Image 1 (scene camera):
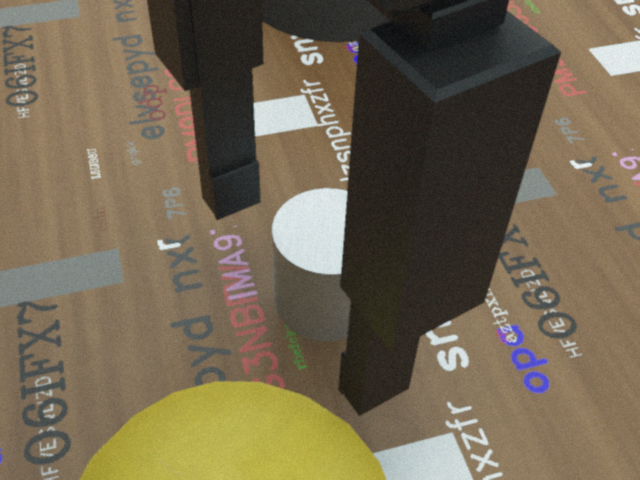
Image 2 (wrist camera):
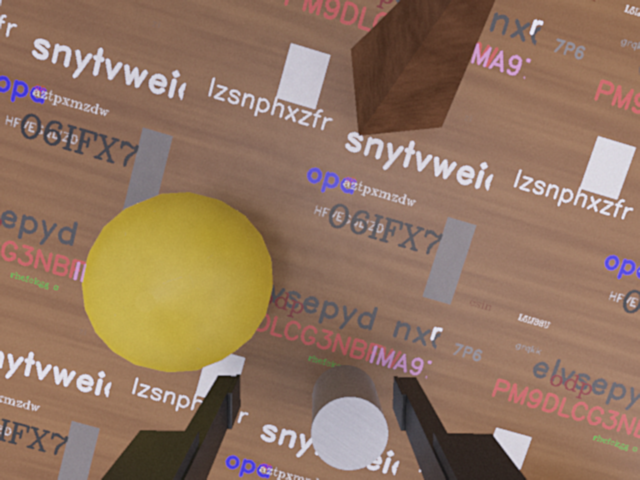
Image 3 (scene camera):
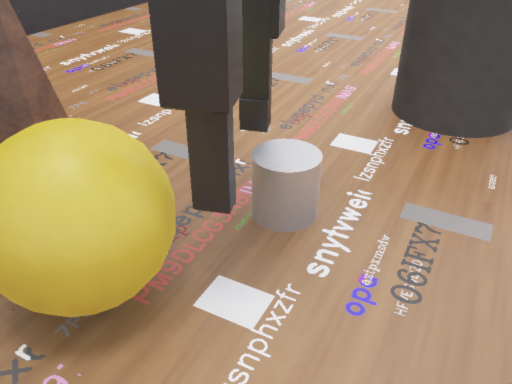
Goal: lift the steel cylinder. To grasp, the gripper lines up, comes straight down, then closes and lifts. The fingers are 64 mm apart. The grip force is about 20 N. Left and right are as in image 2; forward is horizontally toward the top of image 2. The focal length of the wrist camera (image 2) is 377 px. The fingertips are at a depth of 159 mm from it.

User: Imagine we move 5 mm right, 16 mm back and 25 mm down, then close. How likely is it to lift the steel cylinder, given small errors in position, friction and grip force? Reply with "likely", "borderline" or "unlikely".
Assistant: likely

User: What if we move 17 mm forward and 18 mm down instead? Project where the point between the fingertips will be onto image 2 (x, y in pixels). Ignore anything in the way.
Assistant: [317, 336]
